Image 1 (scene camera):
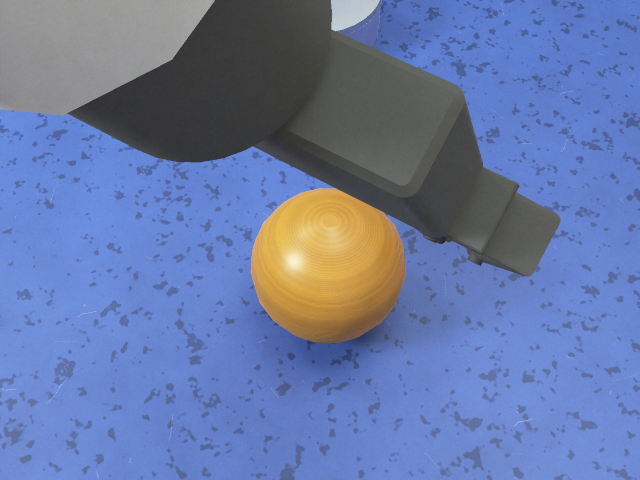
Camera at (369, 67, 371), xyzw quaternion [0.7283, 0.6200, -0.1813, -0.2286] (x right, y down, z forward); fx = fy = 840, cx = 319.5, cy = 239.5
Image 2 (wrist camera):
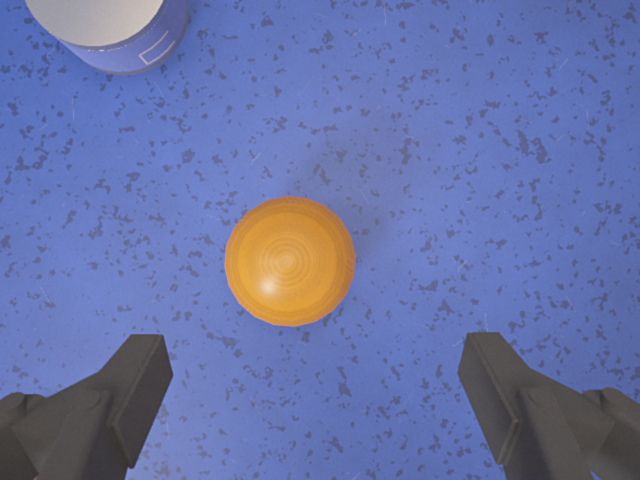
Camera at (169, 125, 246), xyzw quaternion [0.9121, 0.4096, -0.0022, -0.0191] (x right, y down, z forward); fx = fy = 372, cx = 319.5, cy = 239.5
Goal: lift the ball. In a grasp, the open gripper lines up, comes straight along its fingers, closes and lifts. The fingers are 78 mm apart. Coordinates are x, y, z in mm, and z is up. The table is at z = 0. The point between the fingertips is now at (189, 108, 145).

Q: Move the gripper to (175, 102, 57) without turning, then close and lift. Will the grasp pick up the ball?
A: No

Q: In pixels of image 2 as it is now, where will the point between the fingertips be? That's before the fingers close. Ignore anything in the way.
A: (288, 293)

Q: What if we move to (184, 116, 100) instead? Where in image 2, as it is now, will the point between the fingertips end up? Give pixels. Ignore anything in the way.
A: (323, 299)

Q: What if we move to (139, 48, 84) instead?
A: (134, 320)
